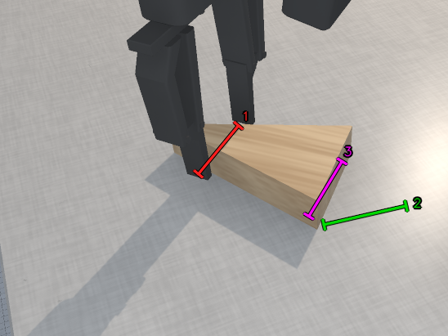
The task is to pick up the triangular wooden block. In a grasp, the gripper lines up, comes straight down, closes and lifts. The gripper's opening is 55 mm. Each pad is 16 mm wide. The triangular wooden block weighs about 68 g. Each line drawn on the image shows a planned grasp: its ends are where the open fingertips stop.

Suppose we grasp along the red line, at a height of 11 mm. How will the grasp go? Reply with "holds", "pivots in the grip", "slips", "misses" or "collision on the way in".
holds
